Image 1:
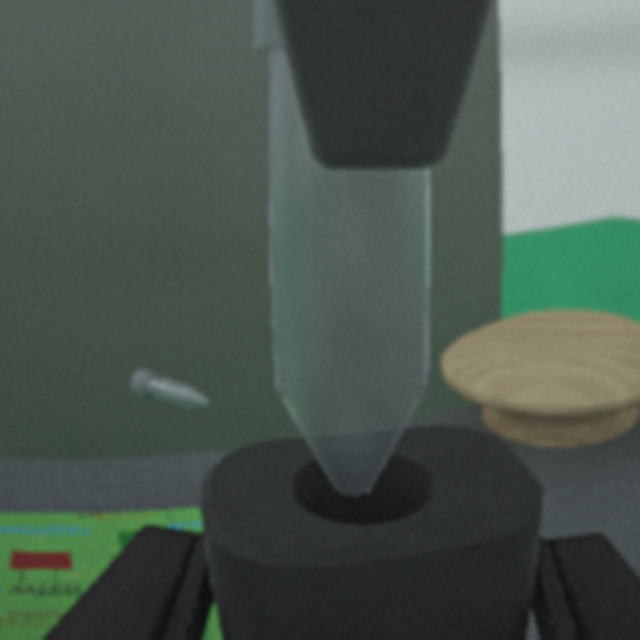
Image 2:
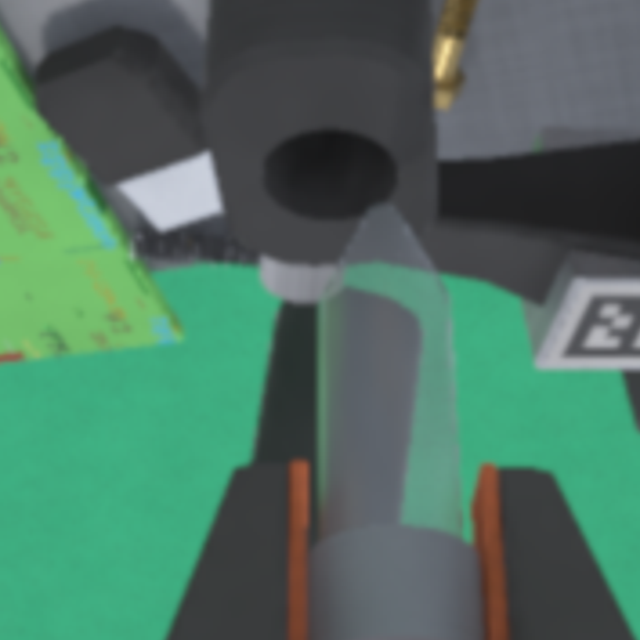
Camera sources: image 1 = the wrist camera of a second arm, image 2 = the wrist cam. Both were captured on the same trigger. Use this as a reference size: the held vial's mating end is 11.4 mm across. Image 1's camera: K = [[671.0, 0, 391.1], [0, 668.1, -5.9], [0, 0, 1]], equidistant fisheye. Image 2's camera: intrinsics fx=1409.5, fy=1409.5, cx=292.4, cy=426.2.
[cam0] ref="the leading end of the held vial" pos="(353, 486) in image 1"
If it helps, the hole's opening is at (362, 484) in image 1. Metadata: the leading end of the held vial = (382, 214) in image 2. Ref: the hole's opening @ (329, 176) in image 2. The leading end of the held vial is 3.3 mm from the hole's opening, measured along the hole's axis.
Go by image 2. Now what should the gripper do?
Shift the held vial 5 mm to the left and 1 mm toward the viewer. Then guide it straight in.
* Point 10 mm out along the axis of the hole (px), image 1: (360, 392)
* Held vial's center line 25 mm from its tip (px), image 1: (350, 197)
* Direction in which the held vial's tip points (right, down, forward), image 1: [0.00, 0.99, -0.12]
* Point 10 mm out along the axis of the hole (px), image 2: (328, 262)
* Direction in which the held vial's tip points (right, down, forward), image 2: [0.01, -0.85, 0.53]
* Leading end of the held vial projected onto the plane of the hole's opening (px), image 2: (382, 186)
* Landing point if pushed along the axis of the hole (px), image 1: (354, 516)
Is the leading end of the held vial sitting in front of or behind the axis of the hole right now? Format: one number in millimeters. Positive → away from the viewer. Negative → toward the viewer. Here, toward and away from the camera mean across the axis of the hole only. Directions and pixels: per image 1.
-5
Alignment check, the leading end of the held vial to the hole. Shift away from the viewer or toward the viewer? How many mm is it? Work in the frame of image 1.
Away, 5 mm
